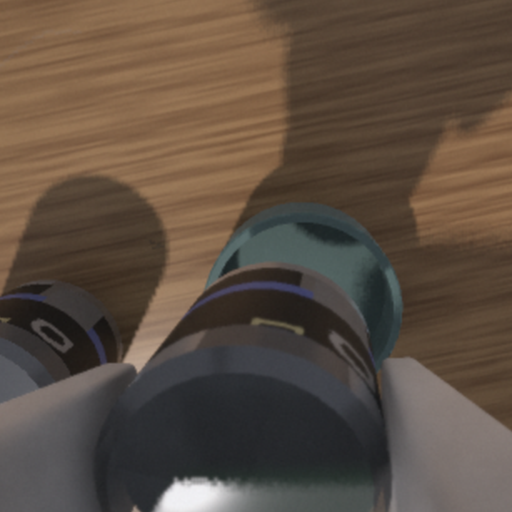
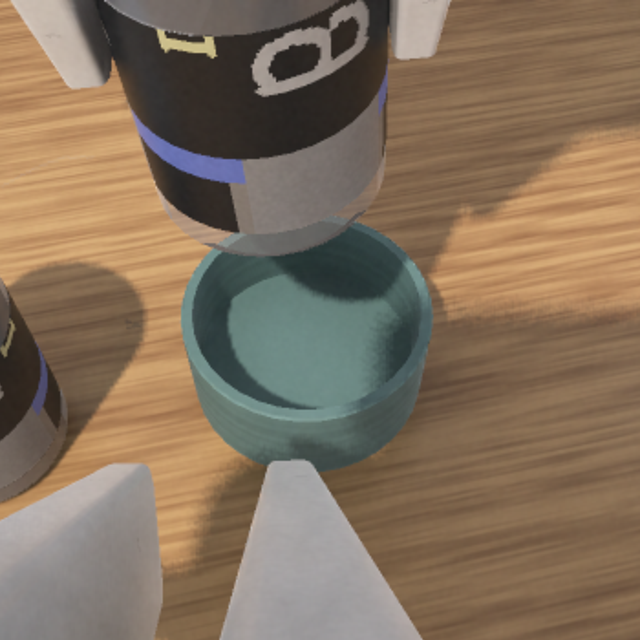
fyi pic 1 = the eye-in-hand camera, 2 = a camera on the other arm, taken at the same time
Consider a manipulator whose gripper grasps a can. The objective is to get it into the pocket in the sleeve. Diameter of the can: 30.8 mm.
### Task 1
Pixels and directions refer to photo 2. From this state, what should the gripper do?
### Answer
Tilt the can's back end 3 degrees right, pivoting on its leading end. Shift the can 4.5 mm right. Then push it straight in.
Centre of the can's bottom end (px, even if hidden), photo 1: (277, 352)
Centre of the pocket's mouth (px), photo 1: (303, 314)
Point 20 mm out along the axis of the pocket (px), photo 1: (304, 345)
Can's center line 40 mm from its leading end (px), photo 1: (243, 485)
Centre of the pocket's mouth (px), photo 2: (306, 309)
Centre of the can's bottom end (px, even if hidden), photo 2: (271, 175)
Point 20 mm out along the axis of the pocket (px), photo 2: (305, 227)
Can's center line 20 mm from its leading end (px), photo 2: (252, 48)
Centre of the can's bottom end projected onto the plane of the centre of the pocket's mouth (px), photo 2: (279, 300)
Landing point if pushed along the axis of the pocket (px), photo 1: (281, 306)
